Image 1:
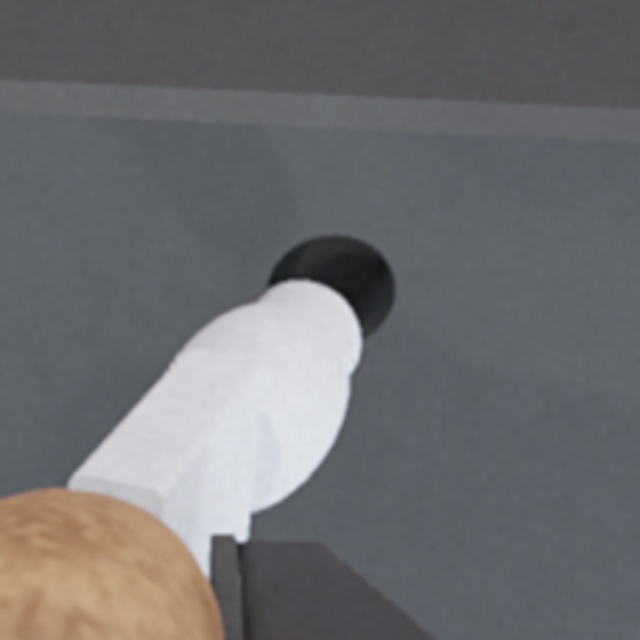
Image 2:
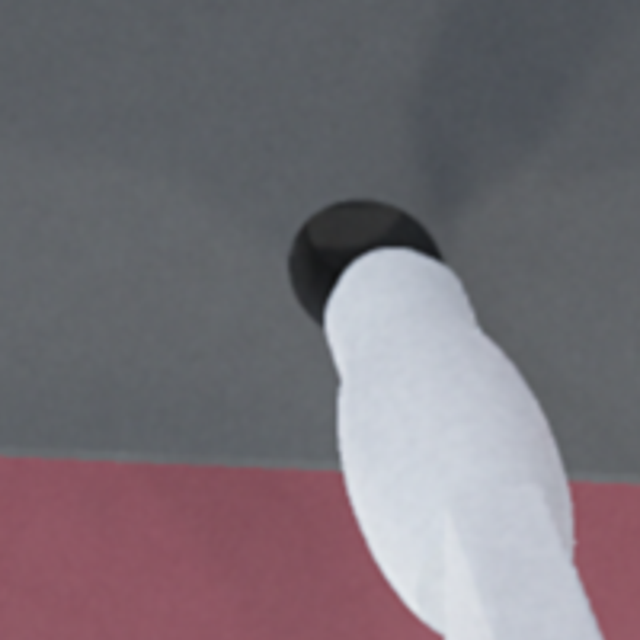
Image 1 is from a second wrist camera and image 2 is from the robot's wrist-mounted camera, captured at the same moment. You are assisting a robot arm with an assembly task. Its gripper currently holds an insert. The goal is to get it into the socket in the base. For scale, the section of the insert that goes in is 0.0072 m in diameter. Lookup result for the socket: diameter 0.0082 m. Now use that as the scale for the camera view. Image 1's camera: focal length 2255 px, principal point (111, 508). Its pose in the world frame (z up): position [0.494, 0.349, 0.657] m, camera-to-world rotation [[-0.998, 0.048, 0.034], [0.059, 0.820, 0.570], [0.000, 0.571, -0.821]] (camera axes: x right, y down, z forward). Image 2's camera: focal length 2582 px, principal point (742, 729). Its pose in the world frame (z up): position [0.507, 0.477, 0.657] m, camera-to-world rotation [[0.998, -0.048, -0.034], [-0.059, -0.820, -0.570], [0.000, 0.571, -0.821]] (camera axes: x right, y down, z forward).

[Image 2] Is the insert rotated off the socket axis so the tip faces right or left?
left
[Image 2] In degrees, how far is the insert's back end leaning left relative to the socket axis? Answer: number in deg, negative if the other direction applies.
-20.6
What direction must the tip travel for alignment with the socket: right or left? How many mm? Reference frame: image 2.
1 mm left
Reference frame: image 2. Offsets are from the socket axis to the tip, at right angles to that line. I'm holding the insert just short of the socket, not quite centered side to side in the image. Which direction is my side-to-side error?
Rightward.
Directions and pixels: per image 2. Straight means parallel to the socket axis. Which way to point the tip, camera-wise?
Away from the camera.
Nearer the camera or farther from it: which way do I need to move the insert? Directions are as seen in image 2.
Farther from it.
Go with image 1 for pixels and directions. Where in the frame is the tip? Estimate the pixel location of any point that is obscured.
(309, 329)
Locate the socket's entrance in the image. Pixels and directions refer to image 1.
(330, 293)
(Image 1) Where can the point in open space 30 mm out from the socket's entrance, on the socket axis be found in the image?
(376, 576)
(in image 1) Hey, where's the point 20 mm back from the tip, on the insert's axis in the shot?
(226, 437)
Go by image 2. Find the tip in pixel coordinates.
(388, 292)
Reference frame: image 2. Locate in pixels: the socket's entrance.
(366, 272)
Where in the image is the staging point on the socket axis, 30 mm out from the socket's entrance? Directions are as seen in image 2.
(283, 569)
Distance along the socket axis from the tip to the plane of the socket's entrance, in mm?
4 mm
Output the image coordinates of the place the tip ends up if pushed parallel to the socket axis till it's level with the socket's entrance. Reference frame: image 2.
(396, 262)
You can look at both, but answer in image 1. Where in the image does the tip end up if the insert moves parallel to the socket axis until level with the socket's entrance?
(305, 300)
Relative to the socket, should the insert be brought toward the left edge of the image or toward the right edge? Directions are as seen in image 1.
It should be brought toward the right edge.
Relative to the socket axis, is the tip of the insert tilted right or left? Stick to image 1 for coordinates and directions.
right
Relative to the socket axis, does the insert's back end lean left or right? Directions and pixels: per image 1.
left
